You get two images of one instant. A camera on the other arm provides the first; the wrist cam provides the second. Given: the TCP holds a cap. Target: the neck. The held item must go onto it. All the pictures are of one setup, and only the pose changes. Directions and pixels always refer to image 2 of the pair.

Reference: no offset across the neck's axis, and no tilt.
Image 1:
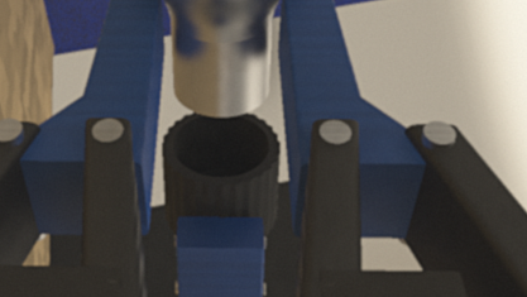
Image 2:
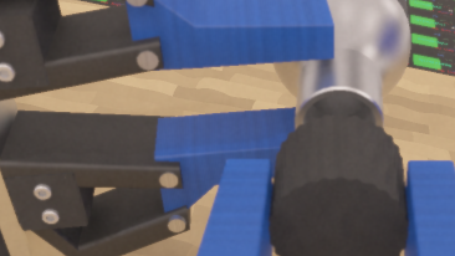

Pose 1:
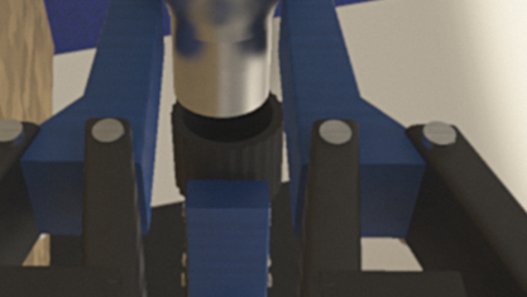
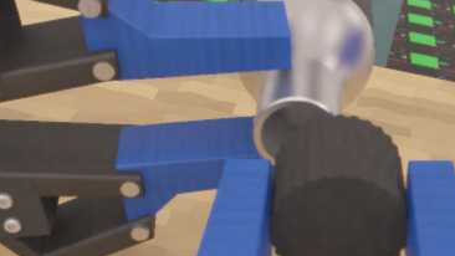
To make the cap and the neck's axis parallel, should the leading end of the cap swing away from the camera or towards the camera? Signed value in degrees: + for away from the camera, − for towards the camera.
-1
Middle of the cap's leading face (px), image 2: [337, 168]
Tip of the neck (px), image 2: [296, 136]
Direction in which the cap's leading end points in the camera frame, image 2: [0.04, -0.62, 0.78]

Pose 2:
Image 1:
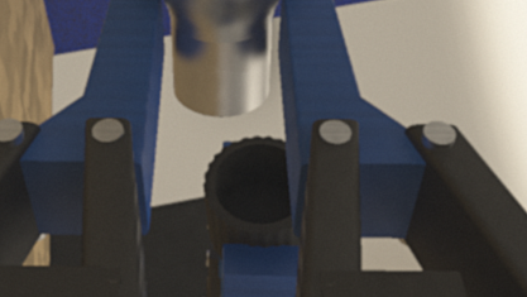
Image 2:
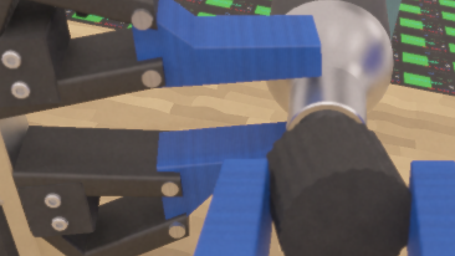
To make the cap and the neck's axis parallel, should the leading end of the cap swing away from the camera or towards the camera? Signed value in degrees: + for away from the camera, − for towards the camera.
-4
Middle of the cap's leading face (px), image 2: [324, 171]
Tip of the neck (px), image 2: [326, 138]
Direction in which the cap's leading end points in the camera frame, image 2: [-0.19, -0.55, 0.81]
